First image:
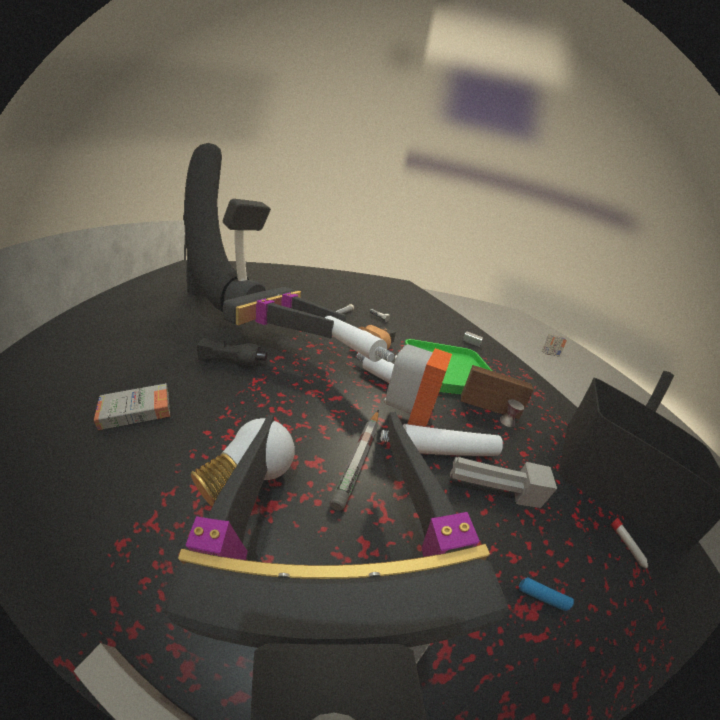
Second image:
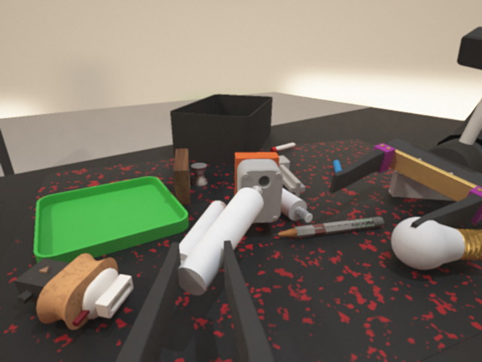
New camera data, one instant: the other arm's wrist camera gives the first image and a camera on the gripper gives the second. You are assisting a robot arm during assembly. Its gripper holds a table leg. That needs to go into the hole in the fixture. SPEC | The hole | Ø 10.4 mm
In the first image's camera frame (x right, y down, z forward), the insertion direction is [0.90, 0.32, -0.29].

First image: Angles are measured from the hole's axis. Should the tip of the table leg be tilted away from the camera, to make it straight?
Yes
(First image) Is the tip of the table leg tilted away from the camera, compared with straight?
No
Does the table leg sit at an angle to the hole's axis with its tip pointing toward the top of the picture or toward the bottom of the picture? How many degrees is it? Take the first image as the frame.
8° down
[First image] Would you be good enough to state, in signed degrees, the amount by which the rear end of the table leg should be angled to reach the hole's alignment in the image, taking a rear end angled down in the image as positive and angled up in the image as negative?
+8°
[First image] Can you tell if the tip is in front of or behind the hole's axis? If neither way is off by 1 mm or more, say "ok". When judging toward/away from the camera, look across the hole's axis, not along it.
behind
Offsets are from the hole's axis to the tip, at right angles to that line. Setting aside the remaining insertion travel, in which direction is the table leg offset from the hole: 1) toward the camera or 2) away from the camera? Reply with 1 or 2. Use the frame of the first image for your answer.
2
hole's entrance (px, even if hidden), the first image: (398,360)
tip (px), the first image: (390,357)
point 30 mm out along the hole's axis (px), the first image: (369,350)
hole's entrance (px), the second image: (264,182)
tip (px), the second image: (257,190)
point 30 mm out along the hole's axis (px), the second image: (270,196)
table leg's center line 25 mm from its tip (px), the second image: (246,204)
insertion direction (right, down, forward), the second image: [-0.09, -0.40, 0.91]
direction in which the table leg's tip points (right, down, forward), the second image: [0.38, -0.43, 0.82]
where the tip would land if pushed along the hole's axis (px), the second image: (255,186)
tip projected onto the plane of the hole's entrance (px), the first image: (400,361)
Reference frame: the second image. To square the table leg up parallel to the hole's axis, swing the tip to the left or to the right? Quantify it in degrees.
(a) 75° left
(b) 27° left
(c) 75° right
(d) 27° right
b
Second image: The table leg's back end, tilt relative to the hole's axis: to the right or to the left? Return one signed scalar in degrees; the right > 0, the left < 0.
-27
